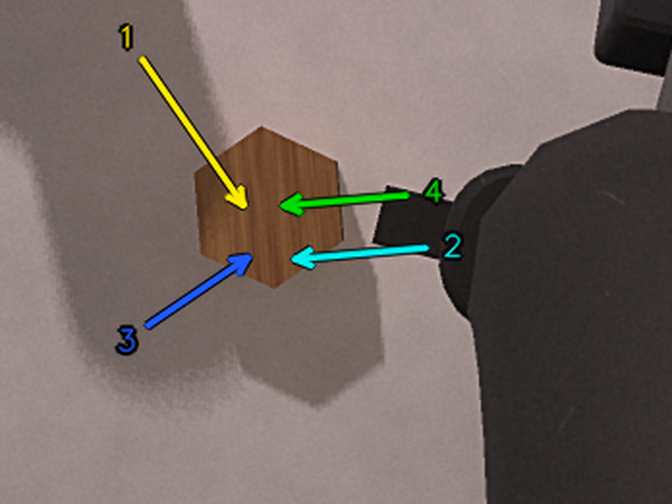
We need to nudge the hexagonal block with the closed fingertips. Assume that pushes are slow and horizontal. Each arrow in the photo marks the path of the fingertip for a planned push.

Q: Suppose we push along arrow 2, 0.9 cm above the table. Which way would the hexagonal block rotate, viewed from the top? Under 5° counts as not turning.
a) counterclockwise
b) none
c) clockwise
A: c

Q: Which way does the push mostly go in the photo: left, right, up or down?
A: left
